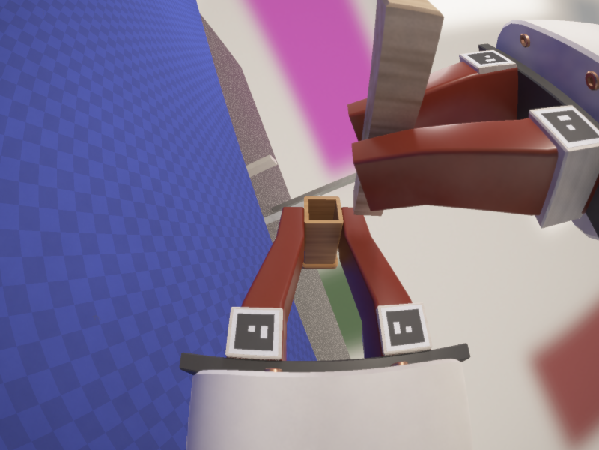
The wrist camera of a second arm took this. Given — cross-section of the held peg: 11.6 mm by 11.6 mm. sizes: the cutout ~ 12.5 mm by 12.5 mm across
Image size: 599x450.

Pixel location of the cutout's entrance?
(322, 209)
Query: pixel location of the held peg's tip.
(366, 204)
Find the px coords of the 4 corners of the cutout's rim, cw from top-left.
(308, 199), (335, 199), (338, 220), (308, 220)
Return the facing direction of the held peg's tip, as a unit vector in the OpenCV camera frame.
[0.08, 0.45, 0.89]
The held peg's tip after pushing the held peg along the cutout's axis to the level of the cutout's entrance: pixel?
(364, 213)
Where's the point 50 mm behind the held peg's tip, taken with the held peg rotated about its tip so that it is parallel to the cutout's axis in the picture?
(392, 89)
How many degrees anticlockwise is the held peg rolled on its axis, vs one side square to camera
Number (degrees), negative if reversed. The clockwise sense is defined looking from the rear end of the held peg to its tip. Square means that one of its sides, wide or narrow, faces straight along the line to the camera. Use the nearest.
15
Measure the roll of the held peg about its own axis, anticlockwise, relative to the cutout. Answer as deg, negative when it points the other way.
-6
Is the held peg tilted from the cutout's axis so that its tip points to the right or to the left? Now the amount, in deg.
Right, 1°
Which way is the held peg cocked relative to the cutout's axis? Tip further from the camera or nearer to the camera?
Further
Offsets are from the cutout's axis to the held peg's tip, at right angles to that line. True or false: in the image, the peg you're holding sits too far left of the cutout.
False
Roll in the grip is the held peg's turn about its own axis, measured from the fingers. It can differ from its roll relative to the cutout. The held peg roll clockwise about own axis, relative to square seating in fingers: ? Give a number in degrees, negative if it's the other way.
0
